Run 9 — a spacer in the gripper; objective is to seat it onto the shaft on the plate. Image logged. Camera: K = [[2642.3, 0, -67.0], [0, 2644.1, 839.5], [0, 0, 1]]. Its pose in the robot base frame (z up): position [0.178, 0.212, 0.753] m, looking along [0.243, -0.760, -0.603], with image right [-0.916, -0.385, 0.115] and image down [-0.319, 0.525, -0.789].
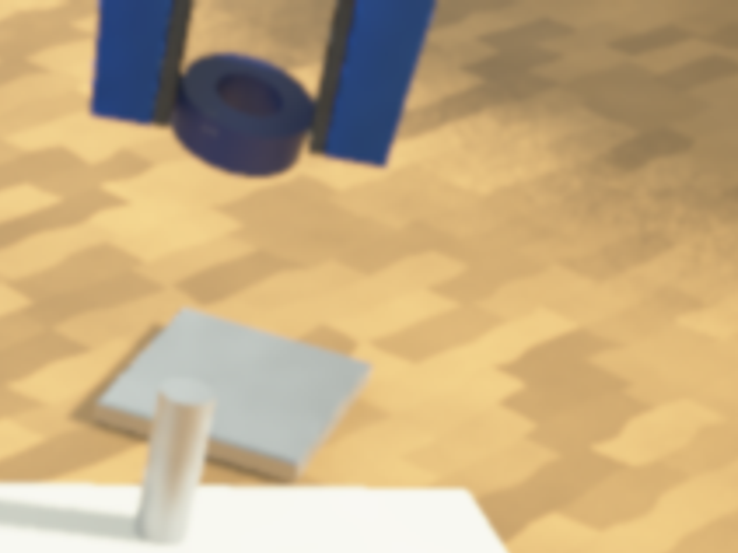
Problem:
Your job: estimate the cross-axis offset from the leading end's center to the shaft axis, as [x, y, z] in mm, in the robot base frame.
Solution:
[-0.3, -0.5, 0.0]
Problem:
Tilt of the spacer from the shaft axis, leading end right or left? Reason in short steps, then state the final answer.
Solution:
Leading end at (234, 136)
10 mm back along its center line: (254, 80)
If it were straight, that would be at (246, 72)
The difference has a component of 9.3 px right
At about 6.7 px/mm, that's 9.3 / 6.7 = 1.4 mm
Its tail end leans asin(1.4 / 10) = 8° that way, so its leading end points left
Answer: left
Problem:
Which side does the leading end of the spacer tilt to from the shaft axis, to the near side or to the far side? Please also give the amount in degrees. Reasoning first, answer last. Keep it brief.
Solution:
Leading end at (234, 136)
10 mm back along its center line: (254, 80)
If it were straight, that would be at (246, 72)
The difference has a component of 4.7 px to the near side
At about 2.41 px/mm, that's 4.7 / 2.41 = 2.0 mm
Its tail end leans asin(2.0 / 10) = 12° that way, so its leading end points to the far side
Answer: 12° to the far side
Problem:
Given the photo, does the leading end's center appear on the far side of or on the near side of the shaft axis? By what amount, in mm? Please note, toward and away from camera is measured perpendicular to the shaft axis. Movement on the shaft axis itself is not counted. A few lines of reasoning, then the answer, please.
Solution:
Leading end at (234, 136), shaft at (187, 391)
Gap along the axis ≈ 43.6 mm
Pushed straight on, it lands at (185, 392)
Its miss has a component of 1.2 px to the near side
Scale that way ≈ 2.82 px/mm
Offset = 1.2 / 2.82 = 0.4 mm
Answer: 0.4 mm to the near side
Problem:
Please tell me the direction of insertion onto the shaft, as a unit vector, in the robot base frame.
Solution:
[0.00, 0.00, -1.00]
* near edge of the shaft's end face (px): (185, 404)
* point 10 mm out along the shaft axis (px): (198, 335)
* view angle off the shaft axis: 63°
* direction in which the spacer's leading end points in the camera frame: [-0.22, 0.63, 0.75]
